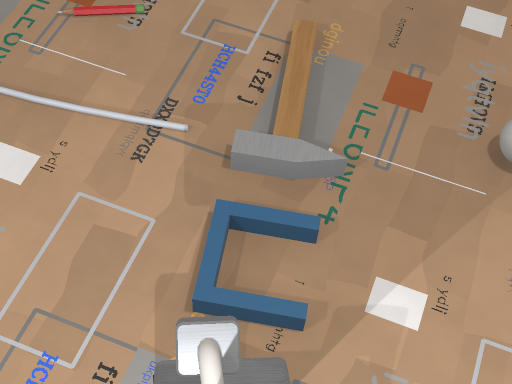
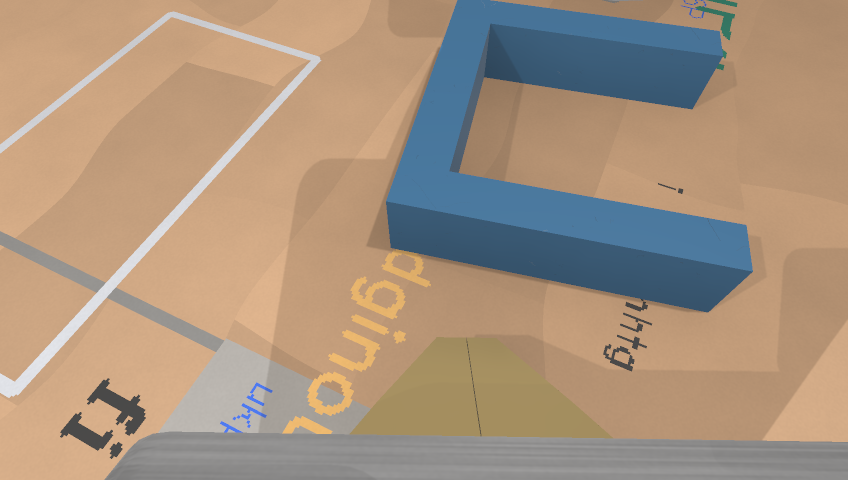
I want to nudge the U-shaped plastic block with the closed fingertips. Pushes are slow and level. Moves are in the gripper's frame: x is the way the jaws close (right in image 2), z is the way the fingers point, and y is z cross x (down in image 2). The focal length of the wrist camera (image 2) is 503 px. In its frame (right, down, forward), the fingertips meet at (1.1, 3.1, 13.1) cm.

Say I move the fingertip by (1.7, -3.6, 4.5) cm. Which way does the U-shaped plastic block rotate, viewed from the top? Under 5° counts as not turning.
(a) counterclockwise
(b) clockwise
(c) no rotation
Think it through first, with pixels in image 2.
The push goes from (465, 357) to (513, 186).
In image 2, it goes mostly up.
The center of mass is at (533, 126). Projected to the push's height, it's at (531, 133).
The push's line passes through the center of mass.
Pushing up, through the center of mass, slides it with almost no turn.
Answer: c

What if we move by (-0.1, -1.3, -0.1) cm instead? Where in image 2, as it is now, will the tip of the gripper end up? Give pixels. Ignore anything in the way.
(465, 312)
